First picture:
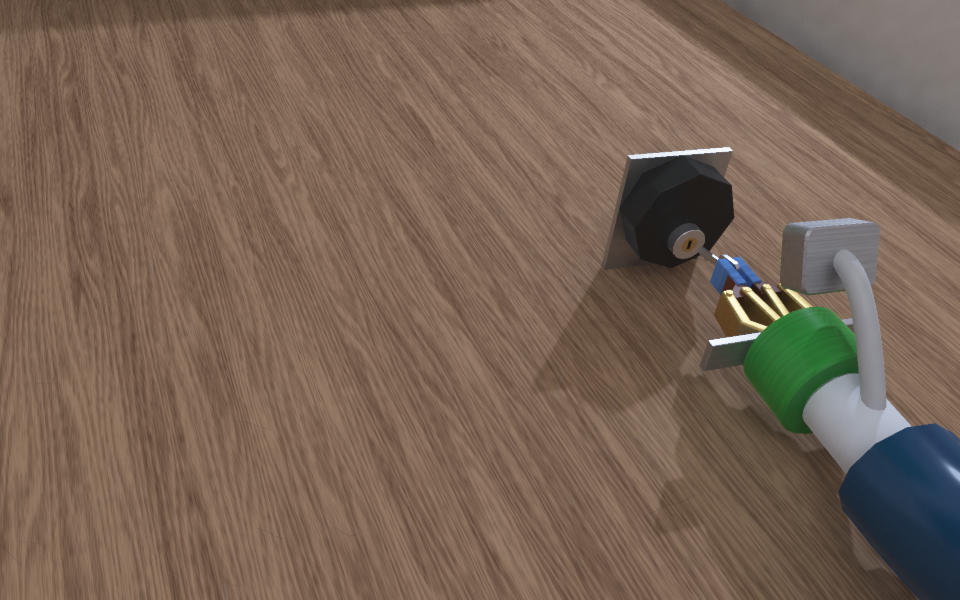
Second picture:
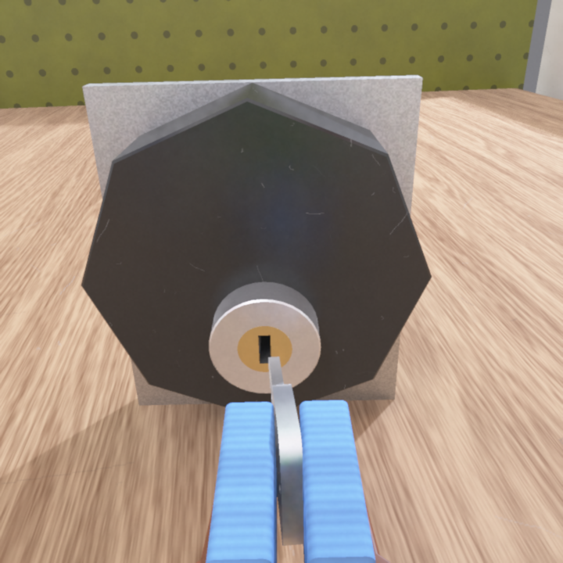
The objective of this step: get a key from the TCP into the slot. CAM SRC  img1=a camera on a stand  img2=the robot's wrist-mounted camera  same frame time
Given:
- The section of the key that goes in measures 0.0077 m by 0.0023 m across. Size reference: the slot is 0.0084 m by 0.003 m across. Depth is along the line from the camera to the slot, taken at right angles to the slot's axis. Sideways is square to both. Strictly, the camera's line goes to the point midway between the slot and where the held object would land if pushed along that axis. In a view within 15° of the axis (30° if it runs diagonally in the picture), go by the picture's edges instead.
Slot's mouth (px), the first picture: [689, 244]
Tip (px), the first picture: [699, 250]
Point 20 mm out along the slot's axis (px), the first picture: [701, 260]
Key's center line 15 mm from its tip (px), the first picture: [710, 258]
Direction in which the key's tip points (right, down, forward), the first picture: [-0.39, -0.49, 0.78]
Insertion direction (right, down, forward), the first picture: [-0.31, -0.63, 0.72]
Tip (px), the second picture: [273, 366]
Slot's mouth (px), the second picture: [264, 349]
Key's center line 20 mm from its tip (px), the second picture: [280, 412]
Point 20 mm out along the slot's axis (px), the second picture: [263, 401]
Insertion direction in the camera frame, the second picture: [-0.01, -0.45, 0.89]
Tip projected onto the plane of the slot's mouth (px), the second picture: [274, 341]
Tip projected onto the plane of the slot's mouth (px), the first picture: [692, 242]
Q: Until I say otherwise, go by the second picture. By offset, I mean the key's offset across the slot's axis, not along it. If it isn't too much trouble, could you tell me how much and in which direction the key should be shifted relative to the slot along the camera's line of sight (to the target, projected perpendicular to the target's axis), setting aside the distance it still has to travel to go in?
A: 2.4 mm away from the camera
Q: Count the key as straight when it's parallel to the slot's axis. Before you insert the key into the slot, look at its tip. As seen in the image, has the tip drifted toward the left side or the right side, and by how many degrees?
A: The left side, 4 degrees
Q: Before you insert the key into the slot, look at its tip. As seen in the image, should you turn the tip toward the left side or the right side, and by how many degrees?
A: The right side, 4 degrees
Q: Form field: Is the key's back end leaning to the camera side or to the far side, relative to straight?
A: The back end leans 9° to the camera side.
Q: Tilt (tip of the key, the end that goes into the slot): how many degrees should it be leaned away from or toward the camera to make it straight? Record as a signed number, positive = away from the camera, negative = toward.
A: -9°
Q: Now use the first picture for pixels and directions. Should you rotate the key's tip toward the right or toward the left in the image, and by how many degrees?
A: Toward the right, 9°
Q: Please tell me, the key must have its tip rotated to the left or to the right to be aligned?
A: To the right.
